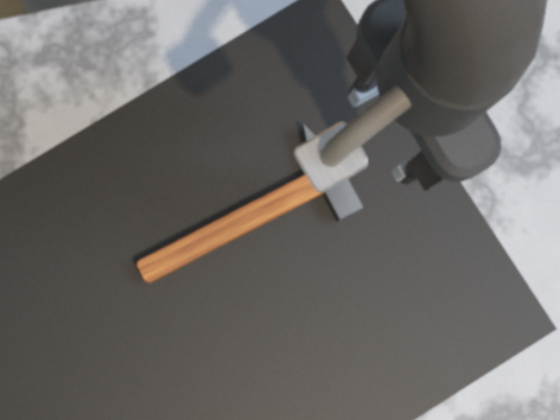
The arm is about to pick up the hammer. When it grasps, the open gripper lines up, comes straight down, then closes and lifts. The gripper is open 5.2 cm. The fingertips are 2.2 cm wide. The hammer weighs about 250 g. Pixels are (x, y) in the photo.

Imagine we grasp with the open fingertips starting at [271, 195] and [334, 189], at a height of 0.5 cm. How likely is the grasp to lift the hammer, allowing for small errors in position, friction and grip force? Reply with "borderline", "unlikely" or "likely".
unlikely
